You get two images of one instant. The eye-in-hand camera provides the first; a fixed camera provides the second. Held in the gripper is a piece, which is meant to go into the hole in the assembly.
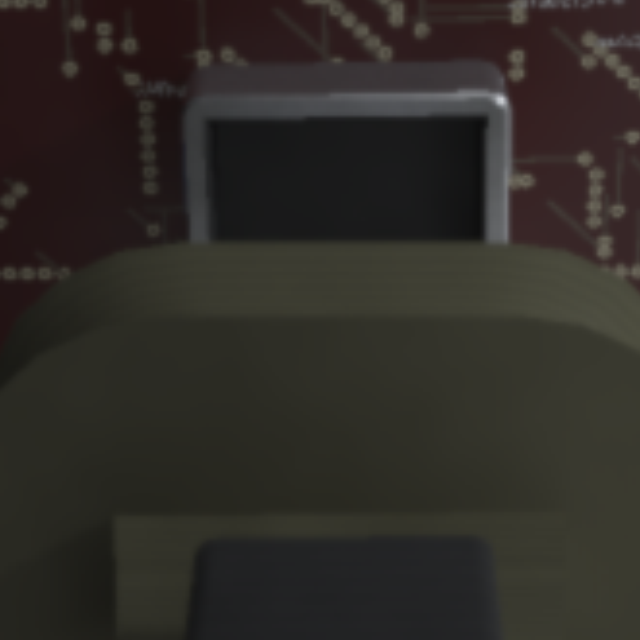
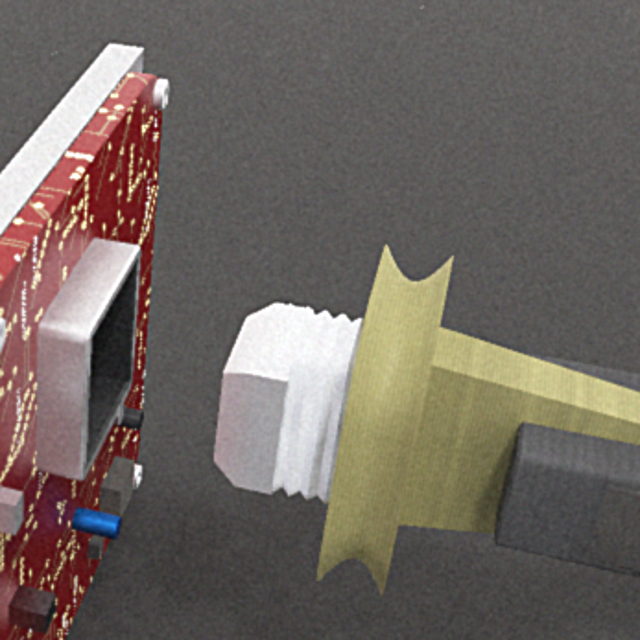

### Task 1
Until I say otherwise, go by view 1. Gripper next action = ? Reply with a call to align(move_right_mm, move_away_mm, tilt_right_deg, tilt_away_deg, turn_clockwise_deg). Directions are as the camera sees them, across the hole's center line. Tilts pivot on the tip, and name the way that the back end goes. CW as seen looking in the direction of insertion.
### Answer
align(0.3, 0.0, 0, 0, -1)

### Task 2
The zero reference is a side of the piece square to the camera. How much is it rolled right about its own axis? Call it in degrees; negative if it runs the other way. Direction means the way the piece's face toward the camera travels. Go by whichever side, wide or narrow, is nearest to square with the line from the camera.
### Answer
0
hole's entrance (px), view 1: [348, 243]
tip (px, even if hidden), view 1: [344, 355]
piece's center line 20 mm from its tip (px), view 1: [343, 504]
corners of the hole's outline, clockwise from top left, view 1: [209, 124], [481, 120], [478, 354], [220, 360]
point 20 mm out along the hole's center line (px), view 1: [347, 360]
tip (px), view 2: [230, 388]
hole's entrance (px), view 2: [112, 362]
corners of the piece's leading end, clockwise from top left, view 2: [246, 317], [236, 402], [213, 460], [223, 372]
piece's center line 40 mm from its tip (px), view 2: [496, 443]
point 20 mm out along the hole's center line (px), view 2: [235, 387]
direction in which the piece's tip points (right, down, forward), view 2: [-0.94, -0.19, 0.29]
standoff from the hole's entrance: 19.2 mm
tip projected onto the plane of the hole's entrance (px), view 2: [112, 363]
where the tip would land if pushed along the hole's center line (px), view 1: [344, 243]

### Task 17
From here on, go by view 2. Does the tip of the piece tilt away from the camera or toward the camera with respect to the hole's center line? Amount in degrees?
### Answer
0 deg
